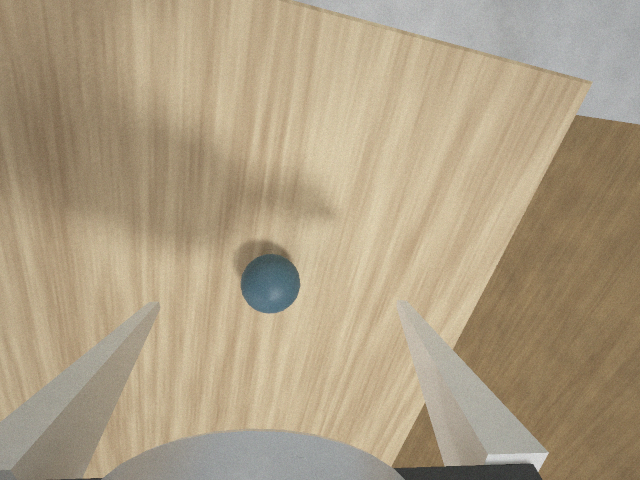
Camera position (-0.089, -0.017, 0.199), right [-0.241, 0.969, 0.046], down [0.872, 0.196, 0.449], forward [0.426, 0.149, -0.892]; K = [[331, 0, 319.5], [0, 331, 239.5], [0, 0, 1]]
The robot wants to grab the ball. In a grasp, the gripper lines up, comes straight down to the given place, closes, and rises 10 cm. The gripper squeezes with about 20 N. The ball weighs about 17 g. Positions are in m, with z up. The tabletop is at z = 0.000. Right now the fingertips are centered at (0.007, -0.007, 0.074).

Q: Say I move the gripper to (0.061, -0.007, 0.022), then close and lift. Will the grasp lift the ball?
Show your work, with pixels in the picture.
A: Open fingertips: (185, 320) and (349, 319)
Their height above the table: 0.022 m
Way in: clear.
Between the pads: nothing. They close 0.006 m to the side of it.
Answer: No.
